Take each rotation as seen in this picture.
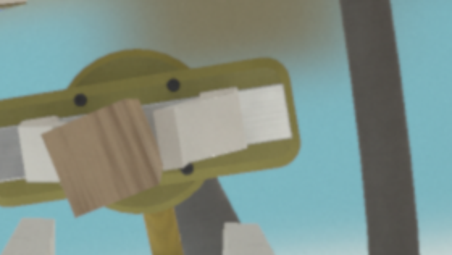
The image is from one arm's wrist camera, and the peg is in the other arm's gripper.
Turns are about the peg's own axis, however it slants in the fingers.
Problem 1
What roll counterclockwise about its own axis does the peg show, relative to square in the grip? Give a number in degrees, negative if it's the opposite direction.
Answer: 14
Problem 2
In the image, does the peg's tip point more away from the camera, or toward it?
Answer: Toward
